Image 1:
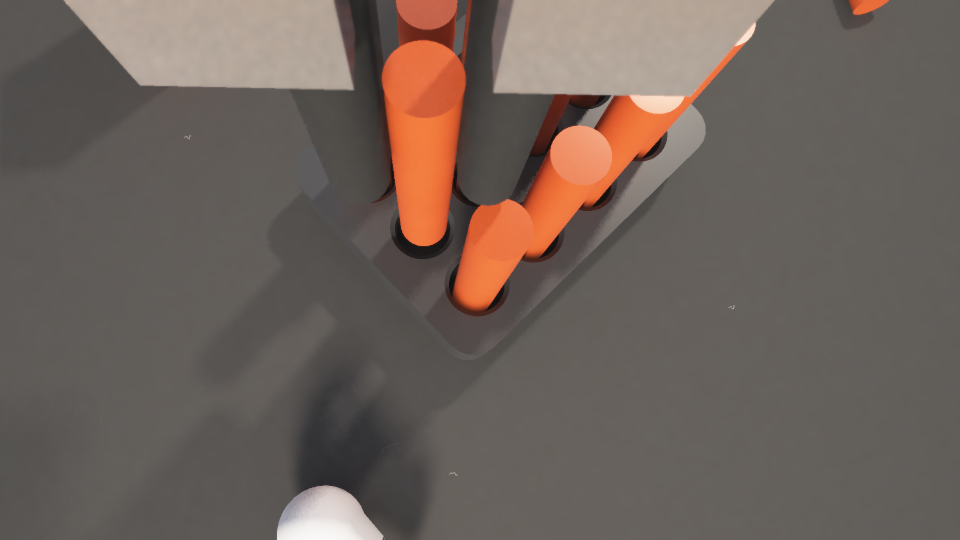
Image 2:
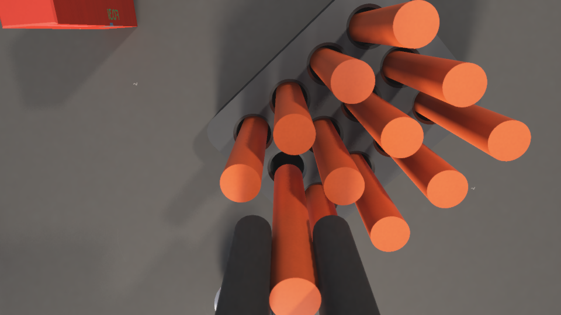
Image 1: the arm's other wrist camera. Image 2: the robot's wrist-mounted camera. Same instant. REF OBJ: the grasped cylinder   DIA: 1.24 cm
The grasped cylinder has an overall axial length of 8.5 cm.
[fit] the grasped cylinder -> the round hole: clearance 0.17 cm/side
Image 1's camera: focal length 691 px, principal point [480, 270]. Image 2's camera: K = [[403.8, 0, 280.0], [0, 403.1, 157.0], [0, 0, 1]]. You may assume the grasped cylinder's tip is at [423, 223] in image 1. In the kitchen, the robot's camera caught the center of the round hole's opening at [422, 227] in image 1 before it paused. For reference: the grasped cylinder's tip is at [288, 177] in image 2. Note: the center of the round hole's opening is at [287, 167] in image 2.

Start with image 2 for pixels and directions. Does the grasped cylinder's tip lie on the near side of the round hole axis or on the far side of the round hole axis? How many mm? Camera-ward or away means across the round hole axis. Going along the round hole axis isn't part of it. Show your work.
Image 2: tip at [288, 177], round hole at [287, 167]
Image 1: tip at [423, 223], round hole at [422, 227]
Let g be the gap along the axis, d the offset away from image 2's camera, and s the offset to the right in image 2
s ≈ 0.3 mm
In image 2 it looks 4.3 mm out along the axis: 0.32 g + 0.95 d = 4.3
In image 1 it looks 1.1 mm out along the axis: 0.25 g - 0.97 d + 0.04 s = 1.1
Solving: g = 9.5 mm, d = 1.3 mm
Answer: 1.3 mm to the far side
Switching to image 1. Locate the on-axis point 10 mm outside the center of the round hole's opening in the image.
[422, 218]
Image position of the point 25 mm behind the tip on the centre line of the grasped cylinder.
[423, 196]
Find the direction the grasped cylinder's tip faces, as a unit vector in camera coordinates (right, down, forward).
[-0.08, 0.19, 0.98]
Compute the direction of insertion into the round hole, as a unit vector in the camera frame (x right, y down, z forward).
[-0.08, 0.19, 0.98]
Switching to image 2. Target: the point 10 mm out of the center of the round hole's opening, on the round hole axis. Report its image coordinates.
[287, 175]
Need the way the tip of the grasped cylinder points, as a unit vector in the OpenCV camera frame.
[0.00, -0.30, 0.95]
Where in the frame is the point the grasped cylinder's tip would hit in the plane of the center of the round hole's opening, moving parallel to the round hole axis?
[287, 170]
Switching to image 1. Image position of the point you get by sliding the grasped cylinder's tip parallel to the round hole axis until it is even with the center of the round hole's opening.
[423, 232]
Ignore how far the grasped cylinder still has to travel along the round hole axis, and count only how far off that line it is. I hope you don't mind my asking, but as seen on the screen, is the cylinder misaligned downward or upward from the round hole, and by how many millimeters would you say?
Downward, 1.3 mm
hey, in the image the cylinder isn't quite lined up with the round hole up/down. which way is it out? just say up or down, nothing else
down
